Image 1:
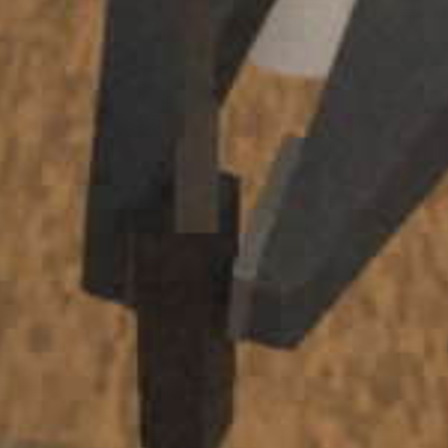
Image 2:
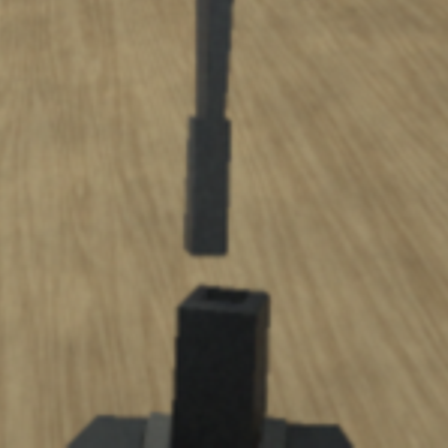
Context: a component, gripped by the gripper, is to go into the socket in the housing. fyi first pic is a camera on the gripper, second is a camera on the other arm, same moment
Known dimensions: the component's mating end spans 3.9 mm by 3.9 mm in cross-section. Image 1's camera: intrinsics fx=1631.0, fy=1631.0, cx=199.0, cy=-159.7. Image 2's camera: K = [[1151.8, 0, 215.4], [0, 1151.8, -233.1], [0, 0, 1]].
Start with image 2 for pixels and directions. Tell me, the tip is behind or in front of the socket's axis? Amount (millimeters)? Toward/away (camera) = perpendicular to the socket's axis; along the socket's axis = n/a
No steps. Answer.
behind, 5.0 mm

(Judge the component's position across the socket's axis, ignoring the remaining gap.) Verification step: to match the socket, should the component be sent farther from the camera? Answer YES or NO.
NO

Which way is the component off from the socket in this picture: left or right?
left

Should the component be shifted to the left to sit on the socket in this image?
No

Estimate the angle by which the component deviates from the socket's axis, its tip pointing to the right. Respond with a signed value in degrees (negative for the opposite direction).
0

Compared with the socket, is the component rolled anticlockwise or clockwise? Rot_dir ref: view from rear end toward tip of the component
anticlockwise

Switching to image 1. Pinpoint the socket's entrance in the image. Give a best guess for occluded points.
(186, 189)

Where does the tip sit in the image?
(195, 215)

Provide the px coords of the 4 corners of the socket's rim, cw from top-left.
(176, 164), (218, 181), (197, 214), (155, 197)

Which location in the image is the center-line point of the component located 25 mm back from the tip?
(198, 24)

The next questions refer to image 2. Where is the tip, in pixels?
(204, 252)

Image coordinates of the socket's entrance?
(225, 296)

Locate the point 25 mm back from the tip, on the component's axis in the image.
(214, 5)

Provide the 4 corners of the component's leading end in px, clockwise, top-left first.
(182, 248), (218, 248), (228, 256), (190, 257)

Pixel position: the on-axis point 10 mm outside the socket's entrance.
(229, 189)

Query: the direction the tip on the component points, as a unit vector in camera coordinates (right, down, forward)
[-0.04, 0.98, -0.19]

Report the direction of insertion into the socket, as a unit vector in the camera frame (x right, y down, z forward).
[-0.04, 0.98, -0.19]

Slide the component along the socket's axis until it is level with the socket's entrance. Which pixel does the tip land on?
(203, 282)

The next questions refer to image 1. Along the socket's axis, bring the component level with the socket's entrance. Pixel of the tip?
(195, 235)
